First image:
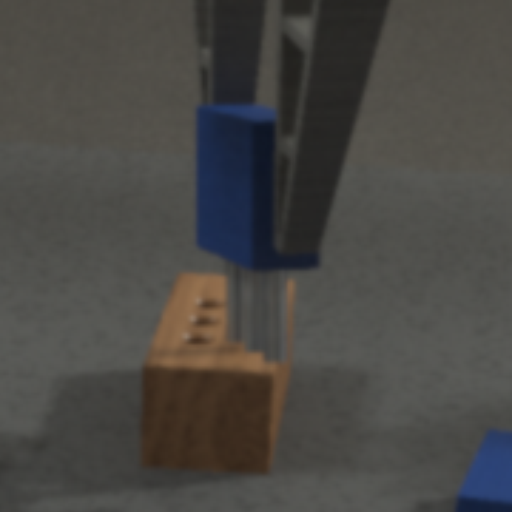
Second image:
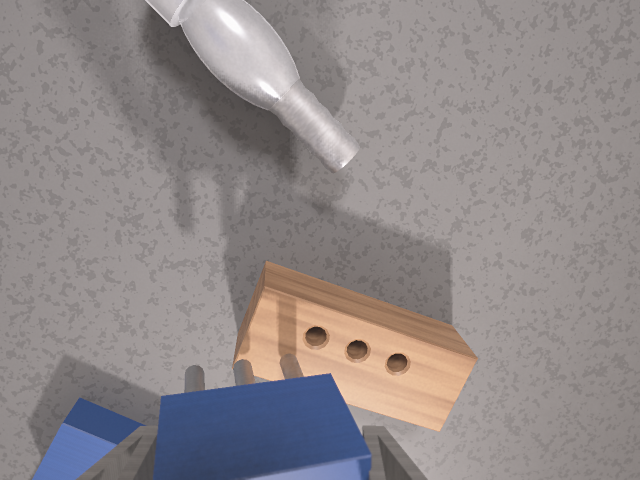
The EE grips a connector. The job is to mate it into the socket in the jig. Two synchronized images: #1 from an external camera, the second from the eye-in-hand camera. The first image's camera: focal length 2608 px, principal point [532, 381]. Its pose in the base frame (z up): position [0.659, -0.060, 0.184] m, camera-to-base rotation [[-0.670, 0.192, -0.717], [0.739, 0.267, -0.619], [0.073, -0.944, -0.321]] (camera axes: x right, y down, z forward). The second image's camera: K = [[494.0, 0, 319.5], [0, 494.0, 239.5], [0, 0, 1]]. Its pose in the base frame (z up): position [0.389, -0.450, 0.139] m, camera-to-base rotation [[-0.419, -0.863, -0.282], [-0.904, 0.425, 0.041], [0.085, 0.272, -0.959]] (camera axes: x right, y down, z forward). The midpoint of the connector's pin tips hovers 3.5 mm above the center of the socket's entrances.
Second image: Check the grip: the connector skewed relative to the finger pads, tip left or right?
Left
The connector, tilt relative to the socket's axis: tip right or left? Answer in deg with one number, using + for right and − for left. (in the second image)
-9
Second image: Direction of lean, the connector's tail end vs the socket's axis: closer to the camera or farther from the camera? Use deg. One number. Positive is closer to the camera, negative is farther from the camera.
-1
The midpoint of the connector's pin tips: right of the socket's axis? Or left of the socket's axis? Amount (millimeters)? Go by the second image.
30 mm left
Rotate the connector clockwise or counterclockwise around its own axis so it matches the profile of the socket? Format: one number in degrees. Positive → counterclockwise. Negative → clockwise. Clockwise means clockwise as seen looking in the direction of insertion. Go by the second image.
-22
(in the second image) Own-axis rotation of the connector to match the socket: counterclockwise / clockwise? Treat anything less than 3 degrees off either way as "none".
Clockwise
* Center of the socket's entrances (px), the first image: [204, 320]
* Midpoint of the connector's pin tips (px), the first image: [256, 350]
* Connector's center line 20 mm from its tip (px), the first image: [256, 247]
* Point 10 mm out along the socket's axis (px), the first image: [206, 273]
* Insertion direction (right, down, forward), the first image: [-0.07, 0.94, 0.32]
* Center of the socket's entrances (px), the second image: [357, 351]
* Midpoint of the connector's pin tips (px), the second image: [242, 367]
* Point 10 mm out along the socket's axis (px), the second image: [363, 370]
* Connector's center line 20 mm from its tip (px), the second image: [251, 414]
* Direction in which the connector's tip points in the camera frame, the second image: [-0.24, -0.27, 0.93]
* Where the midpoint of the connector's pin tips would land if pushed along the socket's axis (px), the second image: [243, 360]
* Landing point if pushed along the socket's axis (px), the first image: [255, 367]
